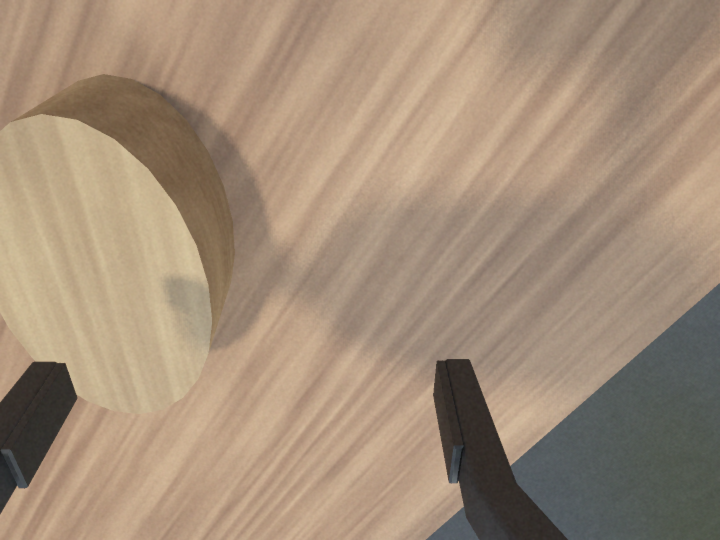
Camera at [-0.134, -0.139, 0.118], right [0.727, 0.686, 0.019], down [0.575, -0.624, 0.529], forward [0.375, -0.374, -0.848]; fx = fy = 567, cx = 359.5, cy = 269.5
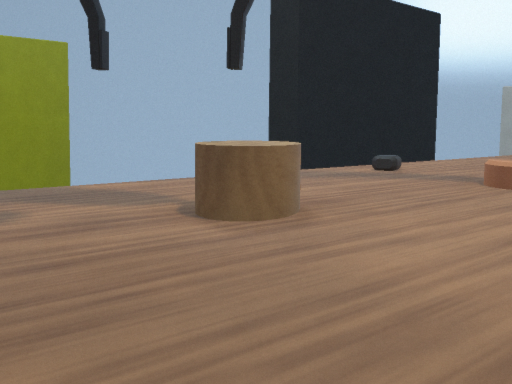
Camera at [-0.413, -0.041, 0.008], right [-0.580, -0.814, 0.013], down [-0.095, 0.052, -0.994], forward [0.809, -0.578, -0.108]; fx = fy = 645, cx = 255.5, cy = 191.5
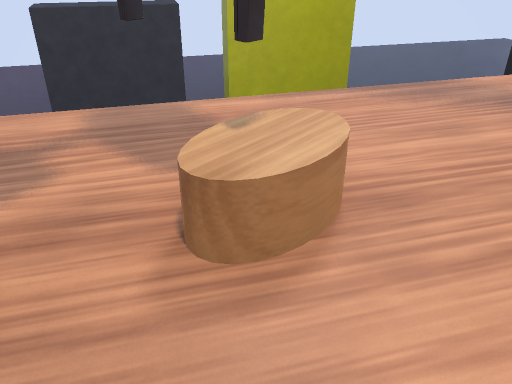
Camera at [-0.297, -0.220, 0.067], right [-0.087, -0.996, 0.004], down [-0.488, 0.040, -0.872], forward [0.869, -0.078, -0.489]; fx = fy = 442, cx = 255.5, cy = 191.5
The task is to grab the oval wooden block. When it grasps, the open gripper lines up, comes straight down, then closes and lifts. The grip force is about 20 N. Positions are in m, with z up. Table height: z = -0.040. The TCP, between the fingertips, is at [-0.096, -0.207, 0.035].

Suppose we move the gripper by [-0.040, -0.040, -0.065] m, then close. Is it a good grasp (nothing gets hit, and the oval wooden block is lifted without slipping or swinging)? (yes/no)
no

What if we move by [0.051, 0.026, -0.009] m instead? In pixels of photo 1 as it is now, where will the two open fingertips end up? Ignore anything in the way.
[357, 401] and [666, 399]

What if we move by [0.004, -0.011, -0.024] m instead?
[105, 346] and [398, 345]

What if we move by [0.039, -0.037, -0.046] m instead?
[188, 405] and [412, 403]

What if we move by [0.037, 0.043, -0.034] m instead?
[361, 258] and [650, 257]

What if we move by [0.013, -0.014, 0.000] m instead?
[97, 447] and [428, 444]
